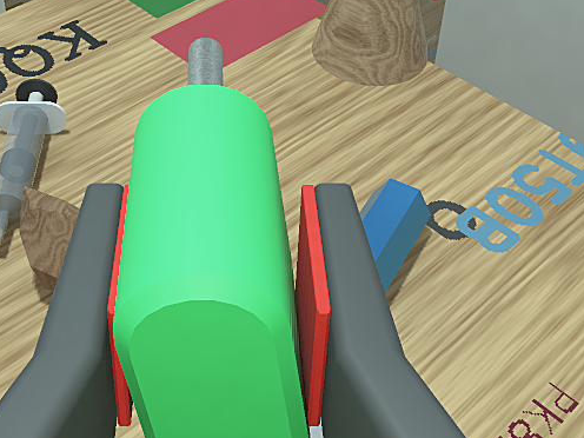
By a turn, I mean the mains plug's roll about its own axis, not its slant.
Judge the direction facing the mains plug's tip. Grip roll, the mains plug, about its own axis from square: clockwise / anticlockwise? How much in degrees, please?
9 deg clockwise

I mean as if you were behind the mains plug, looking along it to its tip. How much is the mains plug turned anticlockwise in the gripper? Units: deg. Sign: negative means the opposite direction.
+9

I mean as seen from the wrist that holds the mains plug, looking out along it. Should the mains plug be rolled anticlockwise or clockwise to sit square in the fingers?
Clockwise
